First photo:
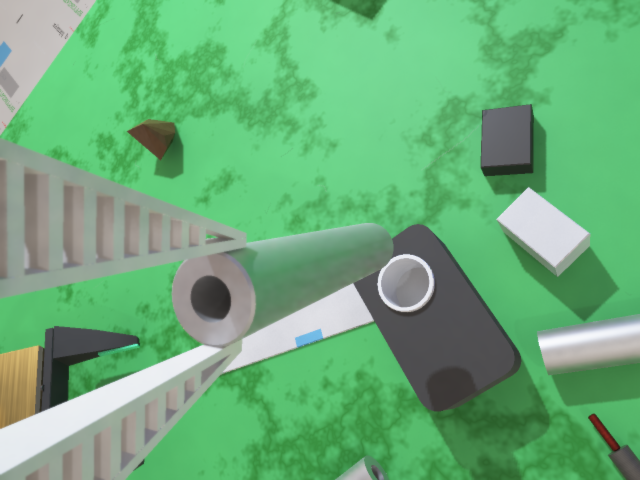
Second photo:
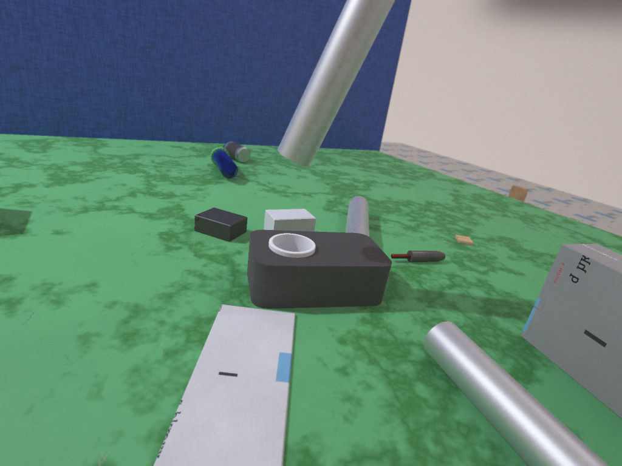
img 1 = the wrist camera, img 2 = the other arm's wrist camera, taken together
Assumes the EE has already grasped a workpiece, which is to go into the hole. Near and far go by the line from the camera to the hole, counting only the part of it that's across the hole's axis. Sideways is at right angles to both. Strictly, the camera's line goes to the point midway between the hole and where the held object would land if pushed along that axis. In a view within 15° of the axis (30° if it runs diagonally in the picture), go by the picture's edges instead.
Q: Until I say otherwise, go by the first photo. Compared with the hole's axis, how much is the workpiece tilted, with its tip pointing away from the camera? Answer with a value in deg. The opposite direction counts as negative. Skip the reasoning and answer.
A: 14
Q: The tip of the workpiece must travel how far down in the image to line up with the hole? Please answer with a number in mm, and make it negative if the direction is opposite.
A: 6.1
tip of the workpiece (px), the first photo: [369, 247]
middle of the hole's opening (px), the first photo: [404, 282]
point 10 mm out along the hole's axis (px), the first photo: [398, 279]
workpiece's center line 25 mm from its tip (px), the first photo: [352, 253]
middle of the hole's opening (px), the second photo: [292, 242]
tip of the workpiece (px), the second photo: [294, 157]
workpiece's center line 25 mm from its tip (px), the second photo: [312, 119]
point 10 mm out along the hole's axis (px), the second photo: [294, 228]
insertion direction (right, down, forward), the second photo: [-0.14, 0.91, 0.39]
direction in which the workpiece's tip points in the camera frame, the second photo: [-0.45, 0.81, 0.38]
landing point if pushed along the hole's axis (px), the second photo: [284, 239]
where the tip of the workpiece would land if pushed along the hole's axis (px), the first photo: [406, 270]
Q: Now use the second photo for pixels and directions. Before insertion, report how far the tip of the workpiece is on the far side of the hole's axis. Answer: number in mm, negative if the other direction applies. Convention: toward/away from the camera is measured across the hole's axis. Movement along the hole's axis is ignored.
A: 3.1
